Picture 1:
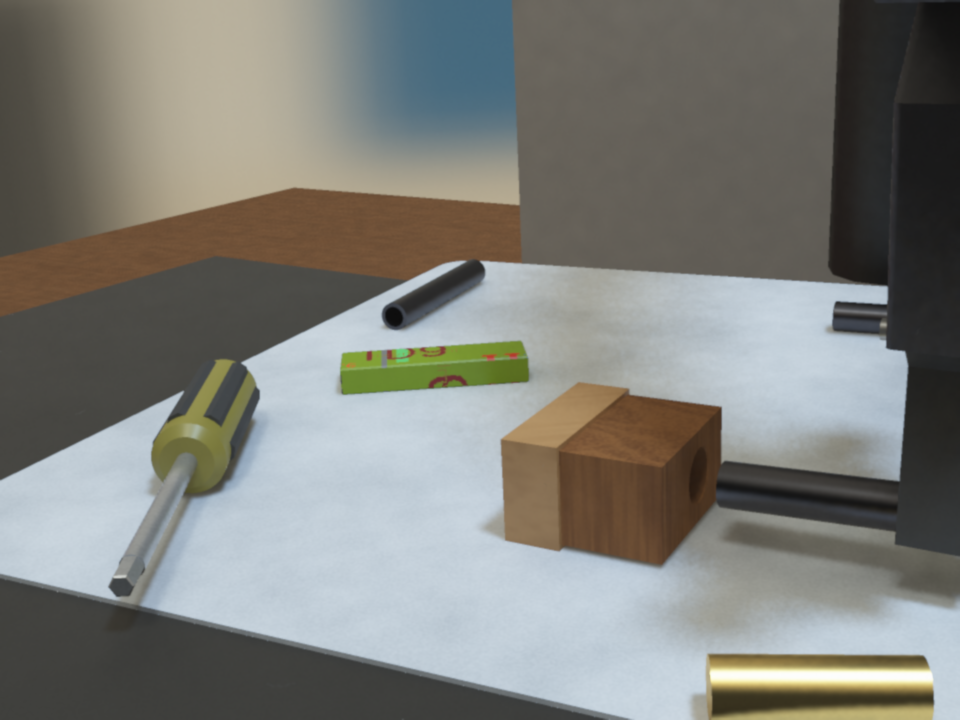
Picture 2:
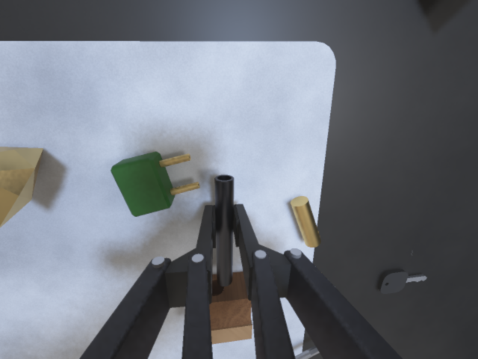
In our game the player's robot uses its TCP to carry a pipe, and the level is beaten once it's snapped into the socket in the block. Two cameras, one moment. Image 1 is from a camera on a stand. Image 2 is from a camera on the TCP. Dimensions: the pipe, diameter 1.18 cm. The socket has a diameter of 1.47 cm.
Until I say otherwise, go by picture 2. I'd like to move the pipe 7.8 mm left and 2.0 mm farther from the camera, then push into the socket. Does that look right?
No. Swing the pipe's rear end 2° farther from the camera, pivoting on its tip. Then make that move, and guide it straight in.
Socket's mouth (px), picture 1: (699, 475)
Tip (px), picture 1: (723, 484)
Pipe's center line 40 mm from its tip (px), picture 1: (890, 505)
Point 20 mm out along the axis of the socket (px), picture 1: (776, 488)
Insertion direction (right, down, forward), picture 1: [-0.87, -0.11, 0.47]
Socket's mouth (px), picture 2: (214, 287)
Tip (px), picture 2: (224, 279)
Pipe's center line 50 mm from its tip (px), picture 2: (224, 223)
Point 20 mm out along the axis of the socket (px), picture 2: (213, 266)
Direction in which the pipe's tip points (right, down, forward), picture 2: [-0.02, 0.93, 0.37]
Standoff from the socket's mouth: 8.9 mm
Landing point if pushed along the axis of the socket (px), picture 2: (224, 288)
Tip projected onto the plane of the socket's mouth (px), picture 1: (689, 478)
